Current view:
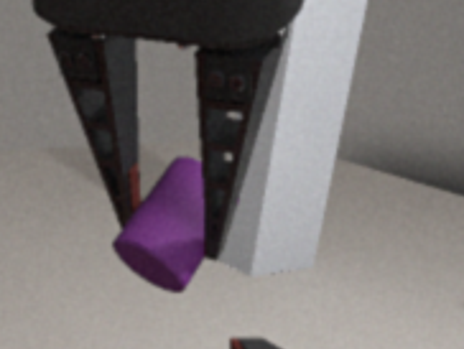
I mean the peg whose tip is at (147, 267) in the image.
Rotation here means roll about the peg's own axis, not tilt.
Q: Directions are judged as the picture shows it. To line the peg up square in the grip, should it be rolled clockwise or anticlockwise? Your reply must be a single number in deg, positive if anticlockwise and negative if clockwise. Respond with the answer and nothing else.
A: 30.0
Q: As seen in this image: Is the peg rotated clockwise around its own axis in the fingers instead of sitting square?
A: Yes
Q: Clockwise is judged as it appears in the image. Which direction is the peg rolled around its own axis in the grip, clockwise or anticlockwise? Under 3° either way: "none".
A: Clockwise
